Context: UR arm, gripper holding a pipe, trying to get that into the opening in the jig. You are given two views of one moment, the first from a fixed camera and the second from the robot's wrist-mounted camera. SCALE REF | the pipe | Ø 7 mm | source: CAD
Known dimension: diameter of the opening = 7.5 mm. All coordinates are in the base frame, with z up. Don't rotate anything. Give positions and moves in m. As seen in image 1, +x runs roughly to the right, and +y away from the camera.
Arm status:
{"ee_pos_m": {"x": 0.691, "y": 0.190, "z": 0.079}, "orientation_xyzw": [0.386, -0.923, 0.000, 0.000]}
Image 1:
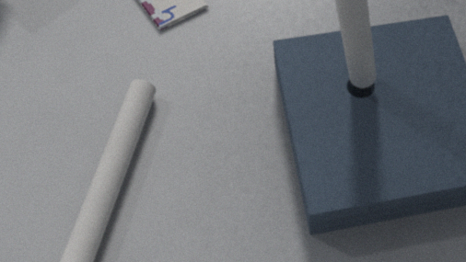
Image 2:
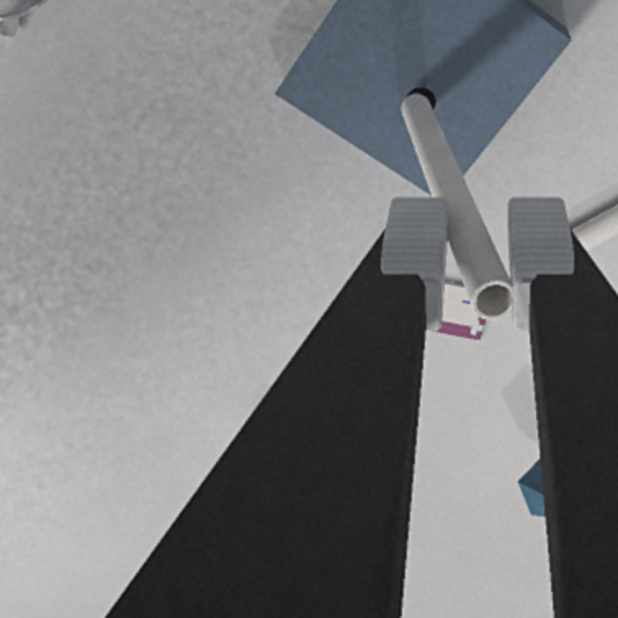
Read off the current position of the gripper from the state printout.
{"x": 0.691, "y": 0.190, "z": 0.079}
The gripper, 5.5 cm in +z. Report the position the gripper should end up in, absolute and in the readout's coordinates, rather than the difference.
{"x": 0.691, "y": 0.190, "z": 0.134}
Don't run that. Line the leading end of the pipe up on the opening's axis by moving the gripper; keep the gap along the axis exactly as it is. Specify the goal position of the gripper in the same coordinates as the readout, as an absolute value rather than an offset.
{"x": 0.691, "y": 0.189, "z": 0.079}
